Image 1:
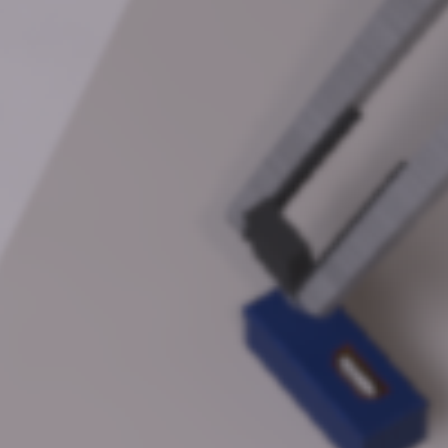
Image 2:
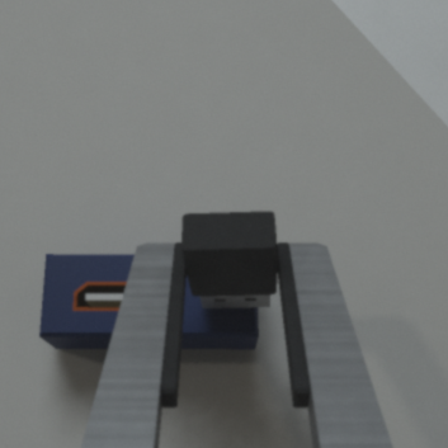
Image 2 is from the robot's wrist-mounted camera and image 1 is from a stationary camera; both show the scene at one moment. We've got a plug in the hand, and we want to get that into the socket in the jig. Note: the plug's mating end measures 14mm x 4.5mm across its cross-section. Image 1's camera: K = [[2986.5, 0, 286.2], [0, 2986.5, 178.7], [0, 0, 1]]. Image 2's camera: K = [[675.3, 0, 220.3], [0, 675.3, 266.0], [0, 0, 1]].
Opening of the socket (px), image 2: (111, 296)
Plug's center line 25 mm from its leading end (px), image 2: (229, 239)
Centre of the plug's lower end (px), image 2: (236, 298)
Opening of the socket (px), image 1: (357, 374)
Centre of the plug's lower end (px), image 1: (292, 289)
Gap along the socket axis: 2.0 mm
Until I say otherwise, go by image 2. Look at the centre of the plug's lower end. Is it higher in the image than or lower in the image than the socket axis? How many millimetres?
Lower, 1.0 mm
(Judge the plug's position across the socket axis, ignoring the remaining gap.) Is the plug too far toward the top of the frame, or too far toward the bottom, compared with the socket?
Too far toward the bottom
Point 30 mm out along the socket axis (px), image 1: (357, 292)
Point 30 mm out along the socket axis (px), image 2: (83, 252)
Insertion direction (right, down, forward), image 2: [0.00, 0.29, 0.96]
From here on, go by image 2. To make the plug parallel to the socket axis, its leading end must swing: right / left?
Left
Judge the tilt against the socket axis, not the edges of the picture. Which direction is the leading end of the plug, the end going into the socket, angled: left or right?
right
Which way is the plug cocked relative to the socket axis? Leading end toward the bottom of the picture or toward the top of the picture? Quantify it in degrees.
Down, 10°
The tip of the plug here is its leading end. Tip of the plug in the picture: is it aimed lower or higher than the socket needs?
lower
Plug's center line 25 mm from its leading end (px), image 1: (277, 236)
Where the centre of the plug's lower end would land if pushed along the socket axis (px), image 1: (292, 295)
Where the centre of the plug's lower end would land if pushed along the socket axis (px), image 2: (236, 300)
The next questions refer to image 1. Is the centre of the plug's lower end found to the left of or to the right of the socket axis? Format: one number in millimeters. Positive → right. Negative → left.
-14.3
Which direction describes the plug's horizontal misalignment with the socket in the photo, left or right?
Left
